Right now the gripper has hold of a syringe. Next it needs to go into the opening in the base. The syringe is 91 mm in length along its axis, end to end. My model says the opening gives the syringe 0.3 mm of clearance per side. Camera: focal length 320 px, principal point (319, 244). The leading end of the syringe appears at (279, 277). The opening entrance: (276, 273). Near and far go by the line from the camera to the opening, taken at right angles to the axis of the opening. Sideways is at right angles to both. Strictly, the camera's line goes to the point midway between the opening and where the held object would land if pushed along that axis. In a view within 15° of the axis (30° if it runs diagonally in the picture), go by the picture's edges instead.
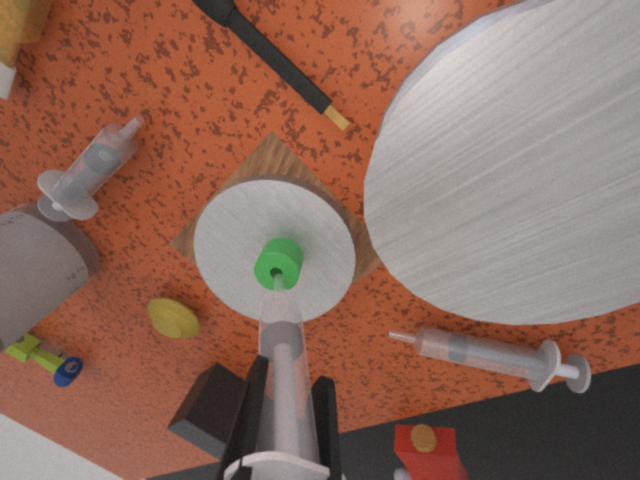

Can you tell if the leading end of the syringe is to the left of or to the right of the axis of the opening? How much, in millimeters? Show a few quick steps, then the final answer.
Tip at (279, 277), opening at (276, 273)
Gap along the axis ≈ 0.8 mm
Pushed straight in, it lands at (279, 276)
Its miss has a component of 4.1 px to the right
Scale that way ≈ 2.4 px/mm
Offset = 4.1 / 2.4 = 1.7 mm
So: Right, 1.7 mm

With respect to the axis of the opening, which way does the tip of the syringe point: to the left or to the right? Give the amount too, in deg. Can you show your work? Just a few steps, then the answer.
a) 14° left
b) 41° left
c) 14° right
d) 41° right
Tip at (279, 277)
50 mm back along its center line: (283, 383)
If it were straight, that would be at (243, 374)
The difference has a component of 41.3 px to the right
At about 3.53 px/mm, that's 41.3 / 3.53 = 11.7 mm
Its back end leans asin(11.7 / 50) = 14° that way, so its tip points to the left
So: a

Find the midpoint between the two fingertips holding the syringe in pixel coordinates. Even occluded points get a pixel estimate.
(289, 371)

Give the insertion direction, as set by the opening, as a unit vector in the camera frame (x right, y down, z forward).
[0.09, -0.45, 0.89]

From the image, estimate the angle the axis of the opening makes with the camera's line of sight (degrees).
34°

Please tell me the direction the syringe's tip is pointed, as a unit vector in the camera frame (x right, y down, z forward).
[-0.13, -0.52, 0.84]
